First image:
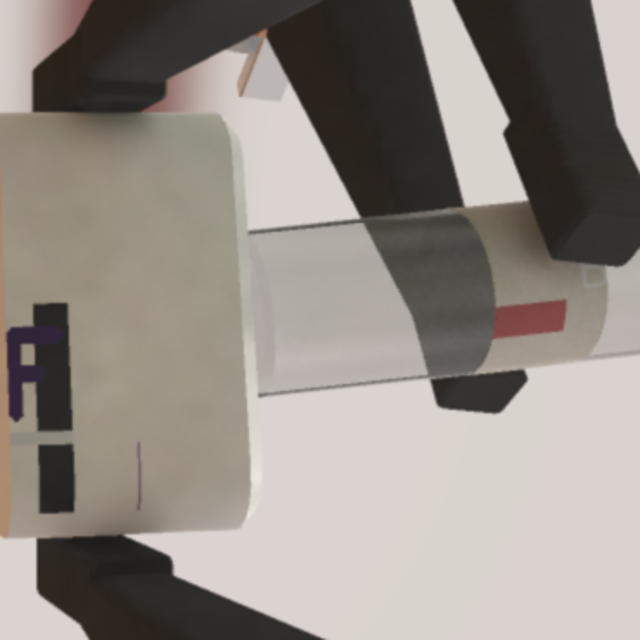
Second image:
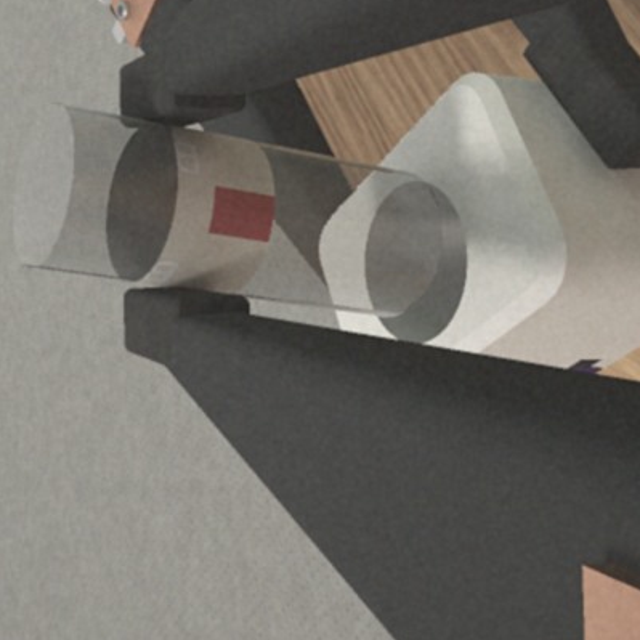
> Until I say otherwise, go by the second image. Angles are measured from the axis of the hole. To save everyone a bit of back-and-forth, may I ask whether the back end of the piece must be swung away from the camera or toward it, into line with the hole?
Away

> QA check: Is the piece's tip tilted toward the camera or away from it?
The tip is tilted 2° away from the camera.

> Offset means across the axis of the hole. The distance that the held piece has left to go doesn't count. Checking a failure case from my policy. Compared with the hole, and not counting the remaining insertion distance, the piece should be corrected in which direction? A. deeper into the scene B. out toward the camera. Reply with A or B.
A

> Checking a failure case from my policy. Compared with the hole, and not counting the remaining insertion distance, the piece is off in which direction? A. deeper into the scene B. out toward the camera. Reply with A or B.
B

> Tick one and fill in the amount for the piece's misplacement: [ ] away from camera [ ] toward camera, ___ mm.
Toward camera, 2 mm

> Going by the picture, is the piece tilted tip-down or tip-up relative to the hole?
tip-down

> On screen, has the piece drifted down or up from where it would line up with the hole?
Up

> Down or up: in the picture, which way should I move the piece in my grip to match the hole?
down
